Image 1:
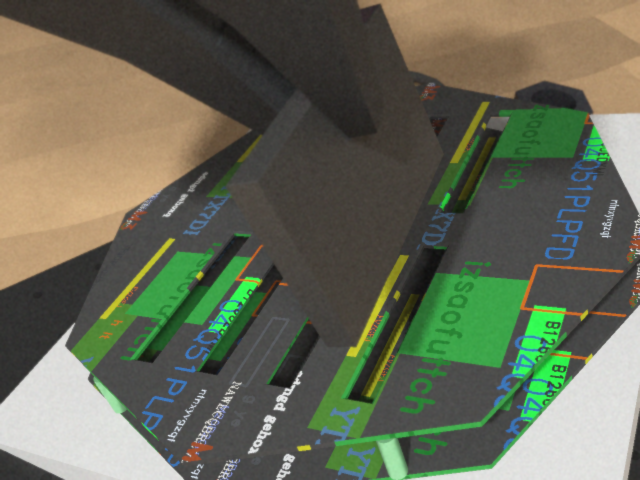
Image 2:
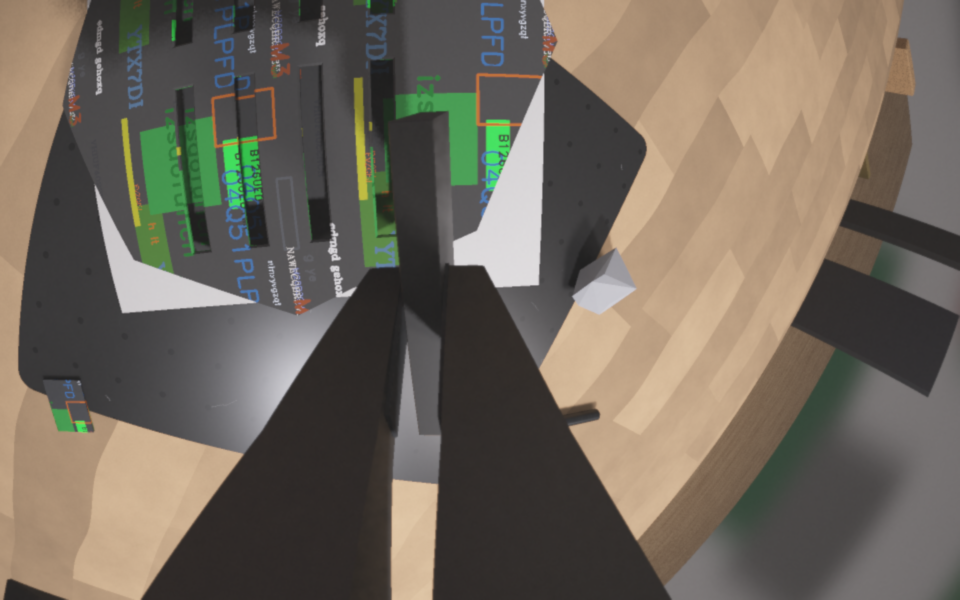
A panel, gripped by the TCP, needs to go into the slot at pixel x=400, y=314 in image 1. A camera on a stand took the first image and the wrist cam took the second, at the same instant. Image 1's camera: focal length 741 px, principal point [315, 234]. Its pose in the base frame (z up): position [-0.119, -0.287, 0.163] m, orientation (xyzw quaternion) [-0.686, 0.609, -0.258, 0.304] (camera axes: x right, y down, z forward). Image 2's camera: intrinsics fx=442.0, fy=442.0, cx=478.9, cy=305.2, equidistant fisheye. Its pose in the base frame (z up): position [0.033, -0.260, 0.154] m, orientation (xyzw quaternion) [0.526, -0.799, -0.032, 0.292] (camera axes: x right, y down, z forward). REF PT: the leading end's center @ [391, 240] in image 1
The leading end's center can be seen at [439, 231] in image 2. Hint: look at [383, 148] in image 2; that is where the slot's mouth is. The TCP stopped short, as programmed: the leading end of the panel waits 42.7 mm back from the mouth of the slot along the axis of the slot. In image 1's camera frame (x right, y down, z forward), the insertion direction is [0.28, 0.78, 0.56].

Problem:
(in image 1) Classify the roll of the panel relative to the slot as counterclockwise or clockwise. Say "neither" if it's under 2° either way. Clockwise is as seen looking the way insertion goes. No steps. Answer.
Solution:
neither

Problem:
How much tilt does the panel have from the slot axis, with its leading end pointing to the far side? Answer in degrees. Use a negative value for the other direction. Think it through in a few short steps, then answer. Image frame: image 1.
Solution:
Leading end at [391, 240]
20 mm back along its center line: [354, 166]
If it were straight, that would be at [369, 162]
The difference has a component of 1.0 px to the far side
At about 2.53 px/mm, that's 1.0 / 2.53 = 0.4 mm
Its rear end leans asin(0.4 / 20) = 1° that way, so its leading end points to the near side
=> -1

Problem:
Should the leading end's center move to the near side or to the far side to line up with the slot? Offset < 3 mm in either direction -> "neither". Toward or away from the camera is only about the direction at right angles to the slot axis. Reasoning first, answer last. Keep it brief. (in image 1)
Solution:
Leading end at [391, 240], slot at [400, 314]
Gap along the axis ≈ 42.7 mm
Pushed straight in, it lands at [430, 375]
Its miss has a component of 67.3 px to the near side
Scale that way ≈ 2.74 px/mm
Offset = 67.3 / 2.74 = 24.6 mm
=> Far side

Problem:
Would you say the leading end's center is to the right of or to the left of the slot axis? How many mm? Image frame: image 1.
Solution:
Right, 3.0 mm
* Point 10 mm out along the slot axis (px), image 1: [392, 287]
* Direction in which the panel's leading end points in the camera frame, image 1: [0.42, 0.74, 0.52]
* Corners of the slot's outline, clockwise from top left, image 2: [369, 59], [392, 58], [399, 234], [377, 236]
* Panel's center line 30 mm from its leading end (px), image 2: [428, 280]
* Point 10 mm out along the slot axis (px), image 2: [381, 149]
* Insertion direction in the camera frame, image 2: [-0.15, -0.39, 0.91]
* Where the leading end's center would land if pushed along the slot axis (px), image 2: [431, 202]

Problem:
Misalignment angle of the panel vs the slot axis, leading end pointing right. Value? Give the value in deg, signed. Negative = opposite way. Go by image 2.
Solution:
8

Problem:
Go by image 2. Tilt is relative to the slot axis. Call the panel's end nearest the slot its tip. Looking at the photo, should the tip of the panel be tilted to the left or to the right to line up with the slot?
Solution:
To the left.
